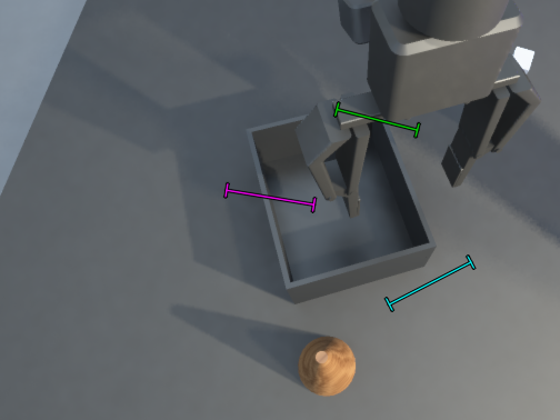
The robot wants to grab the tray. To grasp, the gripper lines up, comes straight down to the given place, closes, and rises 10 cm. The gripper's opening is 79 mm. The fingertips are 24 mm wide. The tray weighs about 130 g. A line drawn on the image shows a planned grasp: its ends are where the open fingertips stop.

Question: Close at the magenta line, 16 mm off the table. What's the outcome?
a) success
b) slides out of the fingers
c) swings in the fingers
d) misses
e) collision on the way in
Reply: a
